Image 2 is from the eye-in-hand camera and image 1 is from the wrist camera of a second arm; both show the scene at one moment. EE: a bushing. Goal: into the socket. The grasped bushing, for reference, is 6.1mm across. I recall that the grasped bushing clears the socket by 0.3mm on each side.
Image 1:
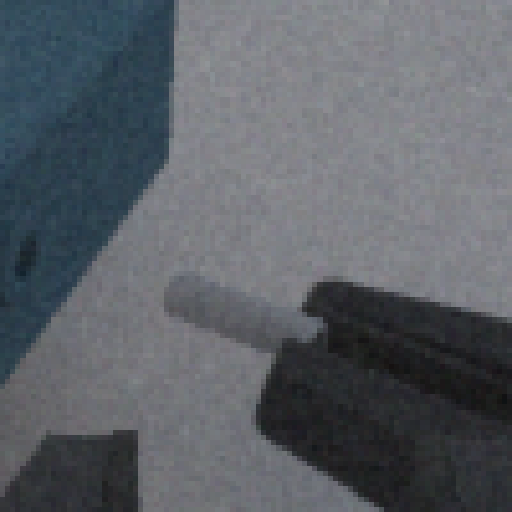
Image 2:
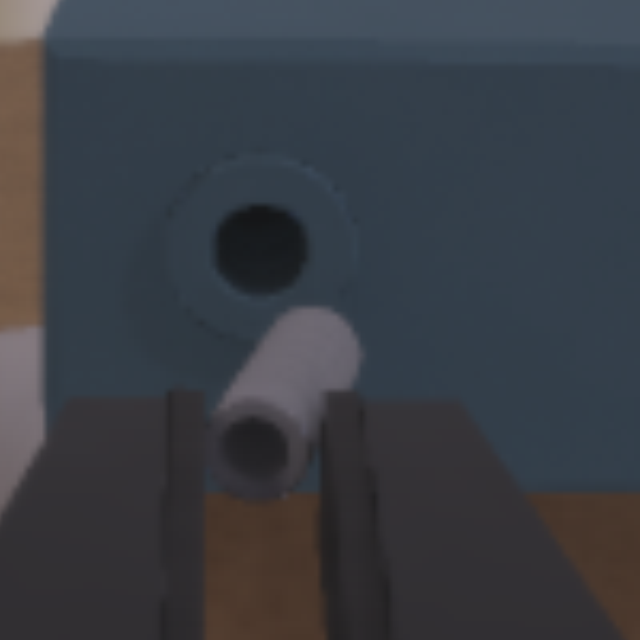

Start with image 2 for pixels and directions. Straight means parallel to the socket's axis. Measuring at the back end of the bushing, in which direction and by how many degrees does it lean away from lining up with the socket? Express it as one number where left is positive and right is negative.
+12°
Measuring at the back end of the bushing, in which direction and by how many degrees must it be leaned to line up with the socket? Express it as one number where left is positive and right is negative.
-12°
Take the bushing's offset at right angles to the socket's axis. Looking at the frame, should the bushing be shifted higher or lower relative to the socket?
Higher
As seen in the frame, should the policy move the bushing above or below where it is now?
Above
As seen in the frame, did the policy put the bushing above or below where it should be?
Below
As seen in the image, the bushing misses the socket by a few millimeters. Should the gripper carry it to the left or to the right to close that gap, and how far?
To the left, 2.8 mm
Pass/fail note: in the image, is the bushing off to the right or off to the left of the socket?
Off to the right
